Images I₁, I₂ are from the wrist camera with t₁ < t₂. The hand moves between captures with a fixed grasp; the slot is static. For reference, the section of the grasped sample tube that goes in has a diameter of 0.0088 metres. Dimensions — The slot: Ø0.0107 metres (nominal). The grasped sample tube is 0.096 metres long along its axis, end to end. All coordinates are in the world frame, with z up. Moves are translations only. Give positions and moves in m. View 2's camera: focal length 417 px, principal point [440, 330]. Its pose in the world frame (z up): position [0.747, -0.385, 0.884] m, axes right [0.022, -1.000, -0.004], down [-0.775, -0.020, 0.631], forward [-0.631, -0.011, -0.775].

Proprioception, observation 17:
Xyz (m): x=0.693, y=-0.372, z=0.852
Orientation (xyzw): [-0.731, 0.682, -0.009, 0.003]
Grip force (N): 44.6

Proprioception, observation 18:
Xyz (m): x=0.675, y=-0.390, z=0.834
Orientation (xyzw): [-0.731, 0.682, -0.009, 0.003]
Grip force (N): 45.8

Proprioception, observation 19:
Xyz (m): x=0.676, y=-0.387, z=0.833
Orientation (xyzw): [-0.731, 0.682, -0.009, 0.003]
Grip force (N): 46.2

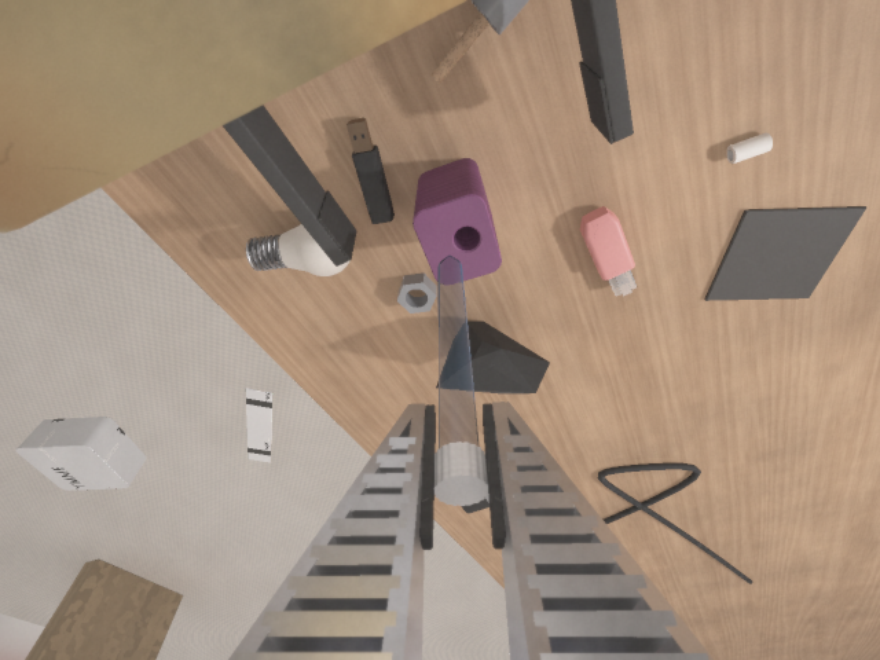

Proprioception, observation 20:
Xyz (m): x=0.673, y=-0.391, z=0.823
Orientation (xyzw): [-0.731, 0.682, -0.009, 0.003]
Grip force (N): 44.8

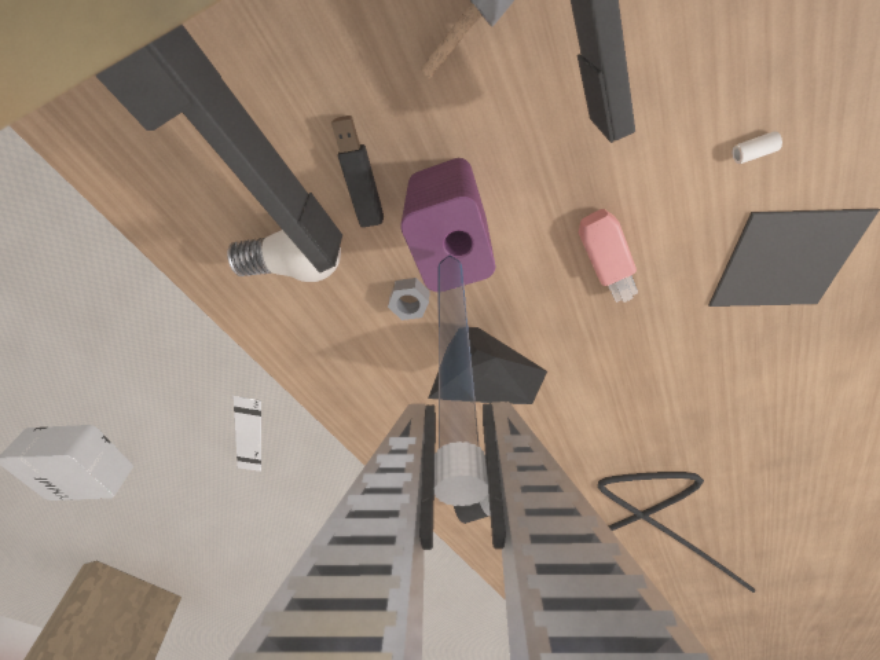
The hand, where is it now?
x=0.673, y=-0.391, z=0.823
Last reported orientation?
[-0.731, 0.682, -0.009, 0.003]
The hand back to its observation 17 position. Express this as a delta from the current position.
x=0.020, y=0.019, z=0.029
